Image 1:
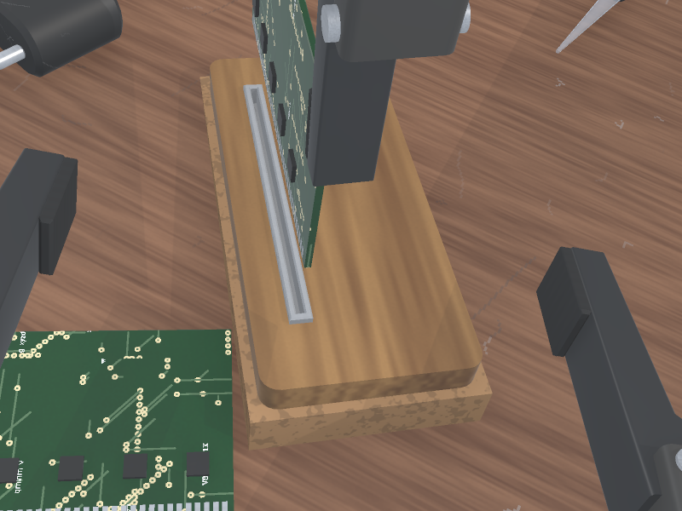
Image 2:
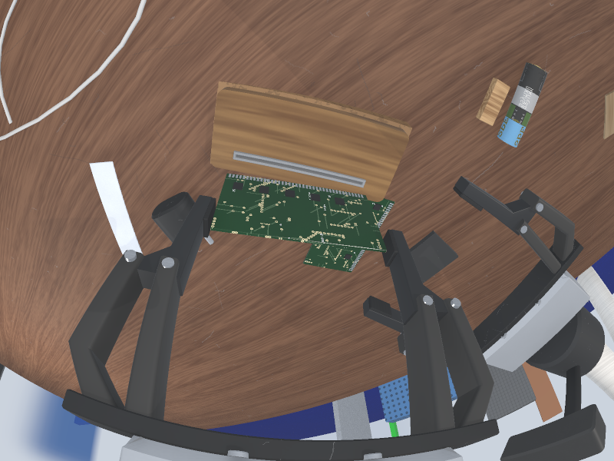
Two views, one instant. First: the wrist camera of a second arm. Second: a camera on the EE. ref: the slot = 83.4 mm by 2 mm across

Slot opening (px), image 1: [274, 186]
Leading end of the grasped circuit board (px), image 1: [278, 130]
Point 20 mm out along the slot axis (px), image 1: [278, 129]
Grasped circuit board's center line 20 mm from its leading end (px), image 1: [283, 70]
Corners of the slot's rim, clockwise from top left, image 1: [251, 91], [257, 90], [303, 306], [295, 307]
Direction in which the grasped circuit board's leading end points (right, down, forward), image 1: [-0.11, 0.58, 0.81]
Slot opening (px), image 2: [300, 169]
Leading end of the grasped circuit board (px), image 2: [298, 184]
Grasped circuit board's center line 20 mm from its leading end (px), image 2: [300, 204]
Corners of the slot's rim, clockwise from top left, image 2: [238, 155], [360, 182], [359, 184], [238, 158]
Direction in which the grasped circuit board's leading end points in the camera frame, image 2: [-0.06, -0.65, 0.76]
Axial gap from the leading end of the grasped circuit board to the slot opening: 19.7 mm
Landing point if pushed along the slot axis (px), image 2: [300, 169]
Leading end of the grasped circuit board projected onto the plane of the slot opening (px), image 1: [274, 186]
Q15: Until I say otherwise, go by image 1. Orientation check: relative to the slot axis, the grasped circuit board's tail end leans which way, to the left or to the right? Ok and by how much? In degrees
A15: 1 degree right
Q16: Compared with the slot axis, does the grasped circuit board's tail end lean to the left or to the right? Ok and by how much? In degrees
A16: 1 degree right
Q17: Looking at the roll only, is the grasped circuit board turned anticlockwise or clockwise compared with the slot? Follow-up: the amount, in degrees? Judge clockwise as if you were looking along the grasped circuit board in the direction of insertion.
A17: 1 degree anticlockwise
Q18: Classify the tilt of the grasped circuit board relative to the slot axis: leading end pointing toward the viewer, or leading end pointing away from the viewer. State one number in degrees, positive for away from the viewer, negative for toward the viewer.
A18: 5
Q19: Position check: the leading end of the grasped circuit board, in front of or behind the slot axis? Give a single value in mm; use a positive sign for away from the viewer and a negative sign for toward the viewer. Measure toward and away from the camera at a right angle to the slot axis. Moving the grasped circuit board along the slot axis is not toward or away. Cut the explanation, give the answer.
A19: 0.0
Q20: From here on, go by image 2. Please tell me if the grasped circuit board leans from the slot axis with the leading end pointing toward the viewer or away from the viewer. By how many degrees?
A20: 1 degree toward
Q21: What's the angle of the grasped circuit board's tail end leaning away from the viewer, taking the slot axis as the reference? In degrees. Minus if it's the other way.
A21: 1
